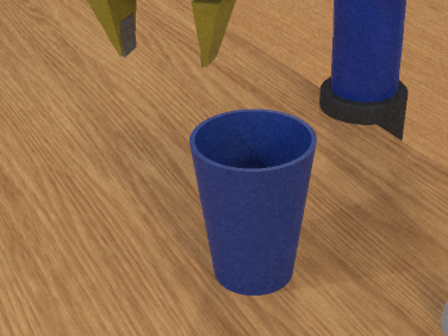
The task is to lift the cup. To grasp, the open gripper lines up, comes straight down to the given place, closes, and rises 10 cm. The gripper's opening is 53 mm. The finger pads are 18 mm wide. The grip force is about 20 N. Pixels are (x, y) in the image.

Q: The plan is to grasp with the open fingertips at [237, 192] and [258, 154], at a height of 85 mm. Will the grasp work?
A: No
